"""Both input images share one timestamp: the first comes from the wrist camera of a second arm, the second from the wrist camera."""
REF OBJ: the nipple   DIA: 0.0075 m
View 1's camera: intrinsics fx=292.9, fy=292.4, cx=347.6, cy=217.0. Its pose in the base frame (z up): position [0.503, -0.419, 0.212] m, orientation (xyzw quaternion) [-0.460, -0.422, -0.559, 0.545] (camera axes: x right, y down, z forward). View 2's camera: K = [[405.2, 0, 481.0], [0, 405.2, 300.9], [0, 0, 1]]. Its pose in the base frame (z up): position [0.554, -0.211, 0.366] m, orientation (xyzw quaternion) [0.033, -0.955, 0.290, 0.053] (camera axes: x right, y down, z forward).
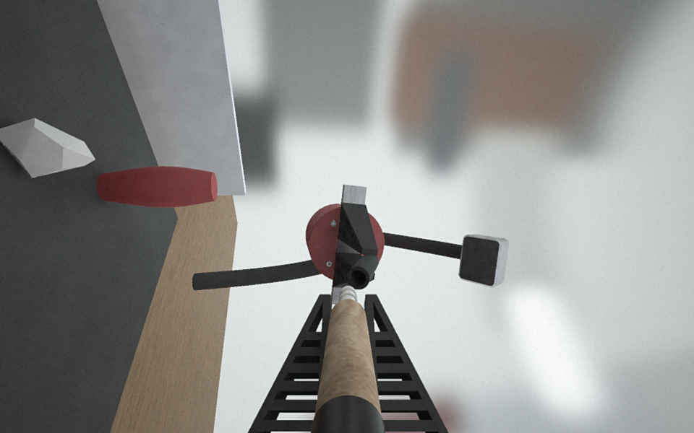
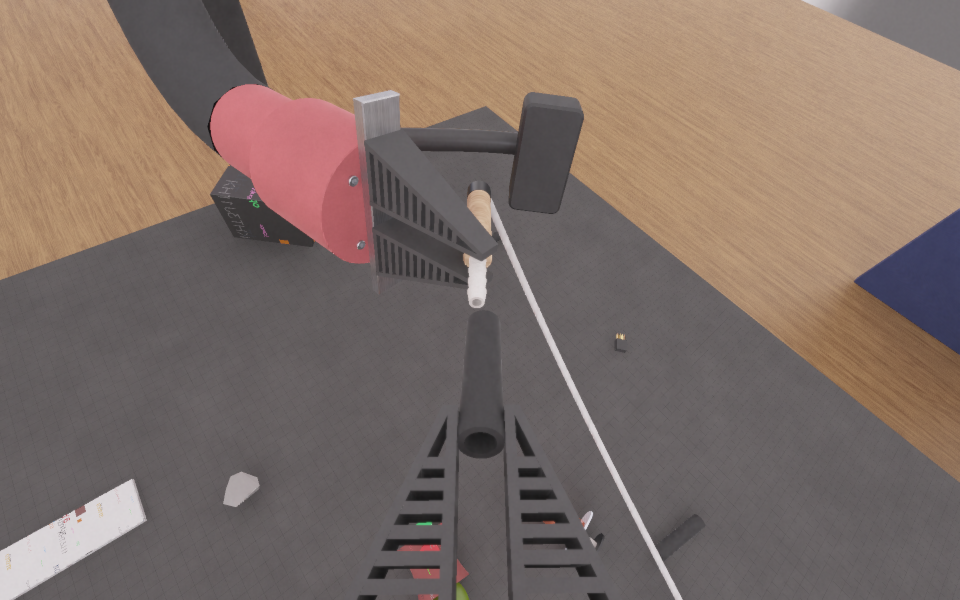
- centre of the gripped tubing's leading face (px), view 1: (357, 278)
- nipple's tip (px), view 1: (348, 292)
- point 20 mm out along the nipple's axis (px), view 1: (348, 279)
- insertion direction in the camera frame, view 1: [0.00, 0.05, -1.00]
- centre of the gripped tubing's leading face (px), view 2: (483, 323)
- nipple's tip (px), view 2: (476, 302)
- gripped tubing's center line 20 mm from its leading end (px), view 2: (482, 361)
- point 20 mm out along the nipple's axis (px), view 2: (475, 342)
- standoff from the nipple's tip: 15.3 mm
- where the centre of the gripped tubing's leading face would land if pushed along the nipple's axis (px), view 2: (483, 293)
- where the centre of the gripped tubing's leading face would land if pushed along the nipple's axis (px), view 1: (359, 287)
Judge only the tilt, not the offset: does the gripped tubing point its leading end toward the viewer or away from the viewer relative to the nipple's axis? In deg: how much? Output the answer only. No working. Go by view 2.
11° away
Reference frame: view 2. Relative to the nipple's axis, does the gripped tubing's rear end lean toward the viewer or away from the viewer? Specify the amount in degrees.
11° toward
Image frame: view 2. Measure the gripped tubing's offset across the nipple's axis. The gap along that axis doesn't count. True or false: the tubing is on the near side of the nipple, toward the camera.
True
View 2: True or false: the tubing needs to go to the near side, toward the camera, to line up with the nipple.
False
